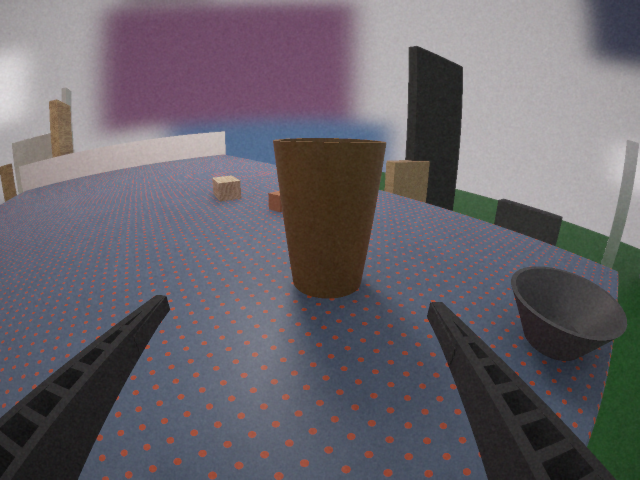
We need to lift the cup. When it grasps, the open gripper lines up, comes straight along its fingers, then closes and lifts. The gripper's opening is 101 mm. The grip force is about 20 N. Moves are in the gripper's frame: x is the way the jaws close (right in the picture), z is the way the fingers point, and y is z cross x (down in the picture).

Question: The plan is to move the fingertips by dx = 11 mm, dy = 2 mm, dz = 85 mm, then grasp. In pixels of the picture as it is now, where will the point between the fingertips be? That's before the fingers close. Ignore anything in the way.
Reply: [324, 233]

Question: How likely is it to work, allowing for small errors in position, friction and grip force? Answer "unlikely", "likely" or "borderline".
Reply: unlikely

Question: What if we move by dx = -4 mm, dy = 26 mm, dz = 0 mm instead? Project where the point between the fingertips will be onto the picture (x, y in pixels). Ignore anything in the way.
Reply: [285, 360]

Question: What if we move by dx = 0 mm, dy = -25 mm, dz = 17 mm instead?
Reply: [295, 229]

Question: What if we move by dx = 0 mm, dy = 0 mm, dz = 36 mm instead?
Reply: [300, 266]

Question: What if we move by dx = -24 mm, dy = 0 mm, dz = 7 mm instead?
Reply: [235, 297]
